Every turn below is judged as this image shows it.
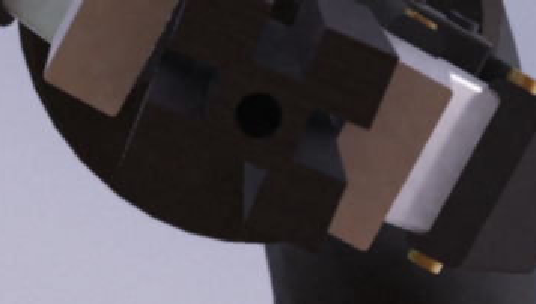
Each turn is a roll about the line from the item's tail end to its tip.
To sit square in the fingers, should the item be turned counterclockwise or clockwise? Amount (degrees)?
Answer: clockwise, 6°

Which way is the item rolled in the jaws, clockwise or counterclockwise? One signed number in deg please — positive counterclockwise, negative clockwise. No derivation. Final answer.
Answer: +6
